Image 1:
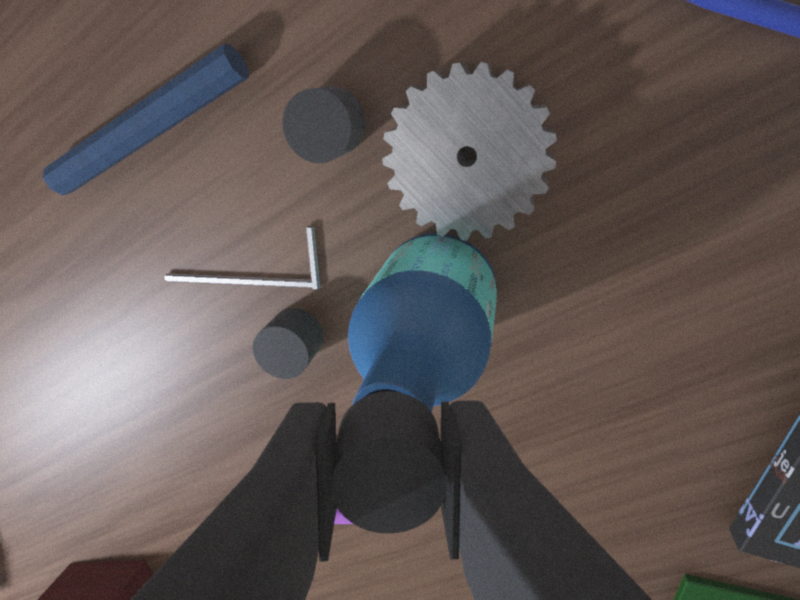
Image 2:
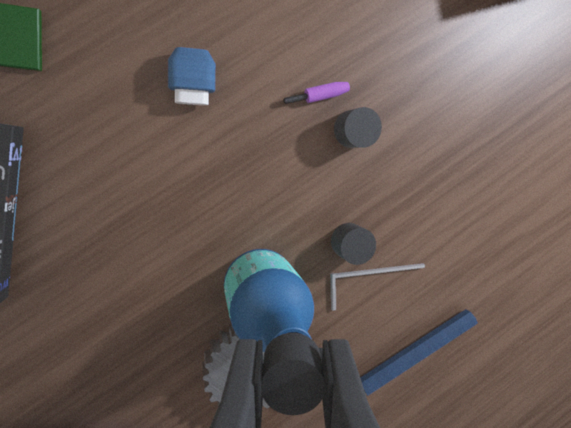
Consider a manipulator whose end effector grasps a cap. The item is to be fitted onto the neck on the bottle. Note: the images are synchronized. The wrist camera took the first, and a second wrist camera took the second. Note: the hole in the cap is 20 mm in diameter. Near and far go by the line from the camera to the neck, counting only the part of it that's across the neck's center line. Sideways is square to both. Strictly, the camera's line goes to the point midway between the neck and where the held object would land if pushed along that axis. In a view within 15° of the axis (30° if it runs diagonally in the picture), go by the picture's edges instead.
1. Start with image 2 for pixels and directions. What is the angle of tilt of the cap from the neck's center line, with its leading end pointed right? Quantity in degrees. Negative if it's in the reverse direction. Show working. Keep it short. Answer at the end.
Leading end at (292, 357)
10 mm back along its center line: (292, 373)
If it were straight, that would be at (298, 371)
The difference has a component of 6.3 px left
At about 2.73 px/mm, that's 6.3 / 2.73 = 2.3 mm
Its tail end leans asin(2.3 / 10) = 13° that way, so its leading end points right
So: 13

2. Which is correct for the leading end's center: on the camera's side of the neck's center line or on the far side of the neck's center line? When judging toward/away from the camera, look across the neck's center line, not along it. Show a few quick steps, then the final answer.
Image 2: leading end at (292, 357), neck at (291, 349)
Image 1: leading end at (388, 435), neck at (389, 417)
Let g be the gap along the axis, d the offset away from image 2's camera, and s the offset to the right in image 2
s ≈ -1.2 mm
In image 2 it looks 3.0 mm out along the axis: 0.53 g + 0.85 d + 0.01 s = 3.0
In image 1 it looks 3.8 mm out along the axis: 0.61 g - 0.6 d + 0.52 s = 3.8
Solving: g = 6.7 mm, d = -0.6 mm
So: Camera's side

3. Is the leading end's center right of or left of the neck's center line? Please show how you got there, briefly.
Leading end at (292, 357), neck at (291, 349)
Gap along the axis ≈ 6.6 mm
Pushed straight on, it lands at (288, 349)
Its miss has a component of 2.9 px left
Scale that way ≈ 2.45 px/mm
Offset = 2.9 / 2.45 = 1.2 mm
So: Left

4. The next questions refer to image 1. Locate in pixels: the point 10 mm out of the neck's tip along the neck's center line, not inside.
(379, 443)

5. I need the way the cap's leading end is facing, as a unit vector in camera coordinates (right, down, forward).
[-0.02, -0.33, 0.94]

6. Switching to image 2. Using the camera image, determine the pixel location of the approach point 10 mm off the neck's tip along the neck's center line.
(297, 362)

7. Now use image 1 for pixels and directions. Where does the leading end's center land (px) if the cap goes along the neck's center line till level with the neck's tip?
(394, 418)
